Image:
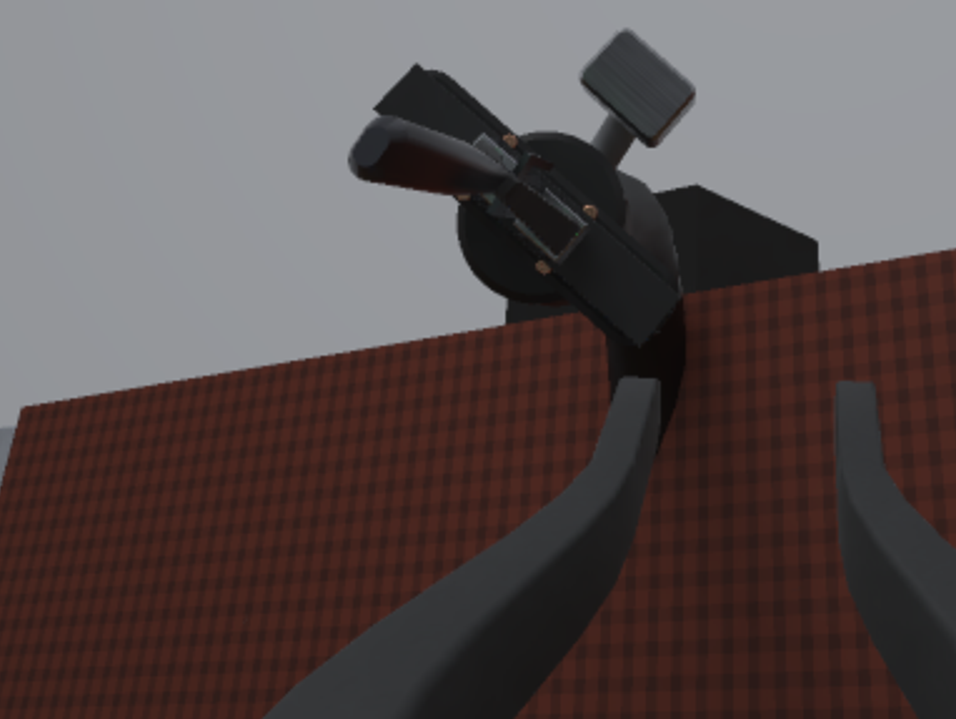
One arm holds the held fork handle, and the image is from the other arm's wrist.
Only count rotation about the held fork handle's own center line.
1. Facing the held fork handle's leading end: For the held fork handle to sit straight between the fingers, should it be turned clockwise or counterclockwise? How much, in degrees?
clockwise, 8.5 deg

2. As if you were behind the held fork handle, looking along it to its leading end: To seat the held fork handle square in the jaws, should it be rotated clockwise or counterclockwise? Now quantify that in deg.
counterclockwise, 8.5 deg
